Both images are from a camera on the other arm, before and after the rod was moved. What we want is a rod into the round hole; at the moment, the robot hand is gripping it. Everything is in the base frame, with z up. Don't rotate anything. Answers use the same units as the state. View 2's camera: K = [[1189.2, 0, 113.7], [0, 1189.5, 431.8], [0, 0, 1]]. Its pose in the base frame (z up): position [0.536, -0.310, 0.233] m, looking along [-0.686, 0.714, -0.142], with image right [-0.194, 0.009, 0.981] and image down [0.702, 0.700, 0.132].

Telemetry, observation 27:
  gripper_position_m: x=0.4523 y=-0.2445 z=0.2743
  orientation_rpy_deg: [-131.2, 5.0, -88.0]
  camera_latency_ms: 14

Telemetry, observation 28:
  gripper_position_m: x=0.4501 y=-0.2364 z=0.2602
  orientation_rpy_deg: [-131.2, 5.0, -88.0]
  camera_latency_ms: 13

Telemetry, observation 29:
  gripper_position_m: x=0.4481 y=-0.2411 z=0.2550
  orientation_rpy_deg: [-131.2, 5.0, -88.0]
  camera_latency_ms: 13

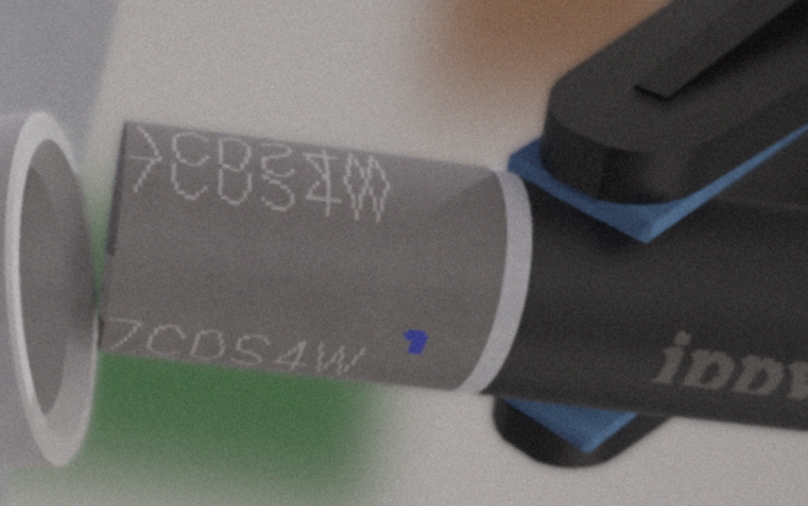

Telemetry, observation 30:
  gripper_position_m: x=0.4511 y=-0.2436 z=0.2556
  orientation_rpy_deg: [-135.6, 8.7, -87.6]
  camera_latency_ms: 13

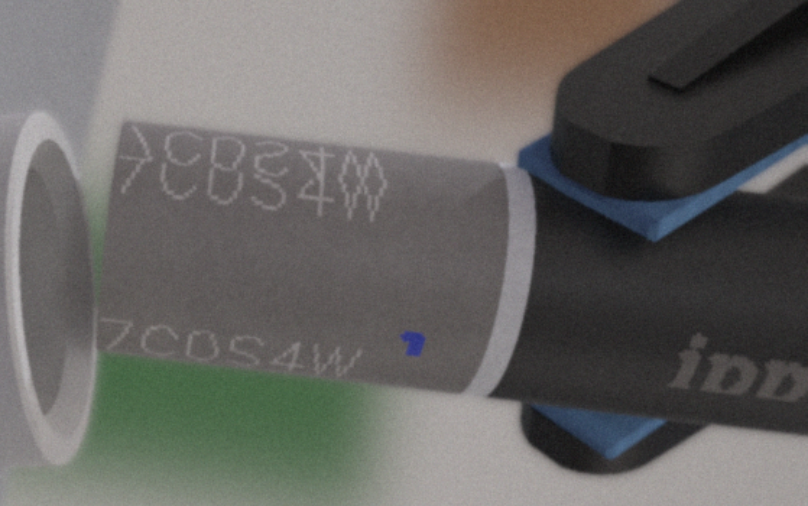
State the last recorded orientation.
[-135.6, 8.7, -87.6]
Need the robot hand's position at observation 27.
x=0.4523 y=-0.2445 z=0.2743
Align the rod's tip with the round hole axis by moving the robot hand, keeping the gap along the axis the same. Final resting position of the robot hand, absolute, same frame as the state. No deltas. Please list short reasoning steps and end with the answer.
Now at x=0.4511 y=-0.2436 z=0.2556
Move by x=0.0079 y=-0.0005 z=0.0005
x: 0.4511 + 0.0079 = 0.4590
y: -0.2436 - 0.0005 = -0.2441
z: 0.2556 + 0.0005 = 0.2561
Answer: x=0.4590 y=-0.2441 z=0.2561
